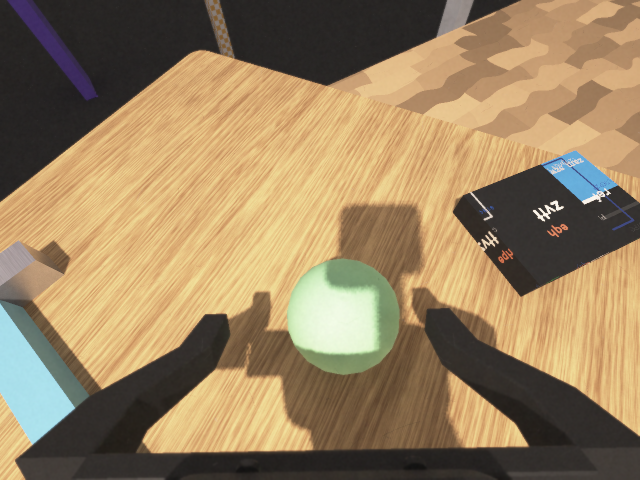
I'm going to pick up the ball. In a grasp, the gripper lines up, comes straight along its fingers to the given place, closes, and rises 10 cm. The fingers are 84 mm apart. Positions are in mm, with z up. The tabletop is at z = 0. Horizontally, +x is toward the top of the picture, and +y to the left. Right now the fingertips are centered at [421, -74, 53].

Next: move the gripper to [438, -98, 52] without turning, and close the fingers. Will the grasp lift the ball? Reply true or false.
false

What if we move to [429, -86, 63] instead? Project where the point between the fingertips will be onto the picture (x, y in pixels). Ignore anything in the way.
[353, 296]

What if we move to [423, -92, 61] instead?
[370, 311]

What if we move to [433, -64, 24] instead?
[306, 314]

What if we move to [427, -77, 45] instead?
[332, 313]
